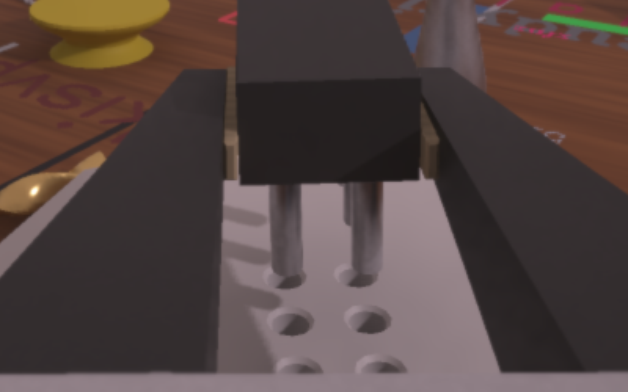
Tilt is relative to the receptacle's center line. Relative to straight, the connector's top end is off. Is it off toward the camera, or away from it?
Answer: toward
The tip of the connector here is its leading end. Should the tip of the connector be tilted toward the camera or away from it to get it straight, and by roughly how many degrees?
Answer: Toward the camera, 3°
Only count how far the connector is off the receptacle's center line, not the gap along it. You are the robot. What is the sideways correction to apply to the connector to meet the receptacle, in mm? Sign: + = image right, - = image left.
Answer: +1.4 mm
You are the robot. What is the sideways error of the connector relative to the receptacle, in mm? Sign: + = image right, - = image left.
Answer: -1.4 mm
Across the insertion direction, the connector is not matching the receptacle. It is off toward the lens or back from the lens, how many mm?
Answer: Back from the lens, 9.3 mm.
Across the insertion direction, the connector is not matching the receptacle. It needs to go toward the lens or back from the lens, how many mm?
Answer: Toward the lens, 9.3 mm.
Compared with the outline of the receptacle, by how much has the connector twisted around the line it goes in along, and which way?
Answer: Clockwise, 2°.
